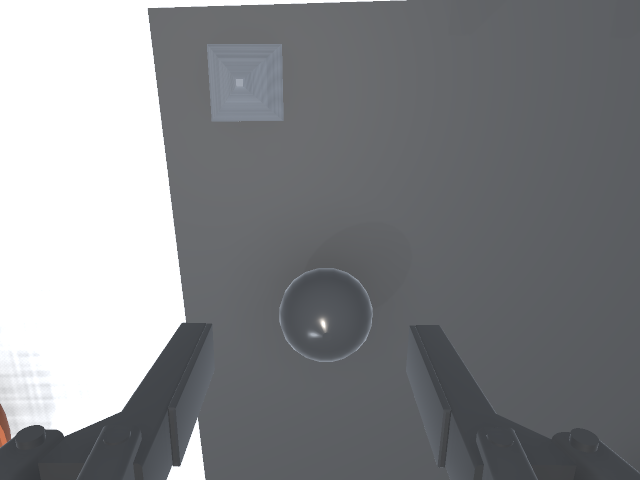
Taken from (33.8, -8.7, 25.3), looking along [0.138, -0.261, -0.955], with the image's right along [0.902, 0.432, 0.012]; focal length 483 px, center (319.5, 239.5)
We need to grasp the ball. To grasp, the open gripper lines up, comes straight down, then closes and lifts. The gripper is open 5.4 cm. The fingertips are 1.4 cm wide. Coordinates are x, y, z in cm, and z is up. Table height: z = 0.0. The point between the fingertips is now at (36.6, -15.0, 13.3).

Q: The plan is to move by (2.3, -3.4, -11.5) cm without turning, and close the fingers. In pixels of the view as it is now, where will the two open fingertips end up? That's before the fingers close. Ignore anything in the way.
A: (273, 305) and (375, 306)

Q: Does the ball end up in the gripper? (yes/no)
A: yes

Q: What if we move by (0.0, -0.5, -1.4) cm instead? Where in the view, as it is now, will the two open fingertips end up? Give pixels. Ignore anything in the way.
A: (216, 336) and (391, 338)
